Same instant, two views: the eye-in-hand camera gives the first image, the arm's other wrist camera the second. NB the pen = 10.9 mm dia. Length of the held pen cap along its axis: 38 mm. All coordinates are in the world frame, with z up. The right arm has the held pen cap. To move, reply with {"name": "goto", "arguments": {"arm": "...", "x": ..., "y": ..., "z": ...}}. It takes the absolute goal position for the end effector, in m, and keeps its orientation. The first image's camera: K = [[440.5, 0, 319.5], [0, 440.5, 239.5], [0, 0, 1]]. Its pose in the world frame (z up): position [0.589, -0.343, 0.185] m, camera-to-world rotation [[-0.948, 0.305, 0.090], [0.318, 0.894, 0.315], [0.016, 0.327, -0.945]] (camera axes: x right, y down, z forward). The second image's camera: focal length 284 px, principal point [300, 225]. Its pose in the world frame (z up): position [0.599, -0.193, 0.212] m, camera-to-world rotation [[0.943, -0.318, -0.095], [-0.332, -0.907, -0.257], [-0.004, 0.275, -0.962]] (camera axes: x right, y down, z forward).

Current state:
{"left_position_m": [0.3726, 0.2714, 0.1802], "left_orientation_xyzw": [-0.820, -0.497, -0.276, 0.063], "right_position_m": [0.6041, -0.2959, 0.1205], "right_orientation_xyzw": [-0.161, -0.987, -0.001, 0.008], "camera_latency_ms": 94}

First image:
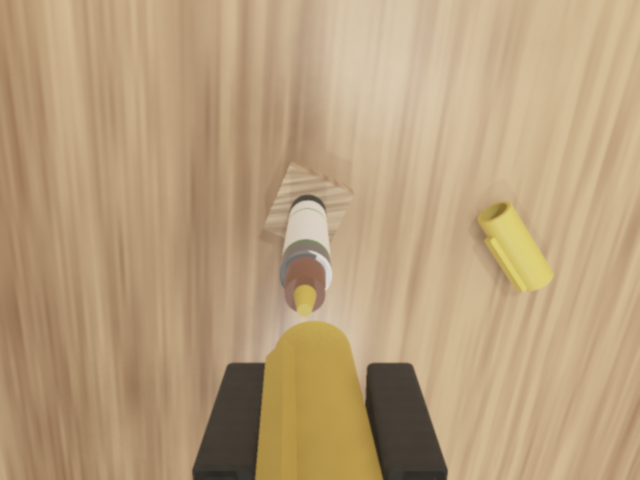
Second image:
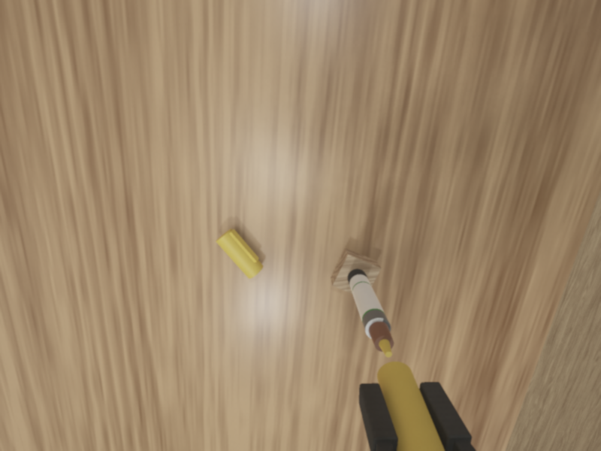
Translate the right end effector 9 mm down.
{"name": "goto", "arguments": {"arm": "right", "x": 0.6041, "y": -0.2959, "z": 0.1115}}
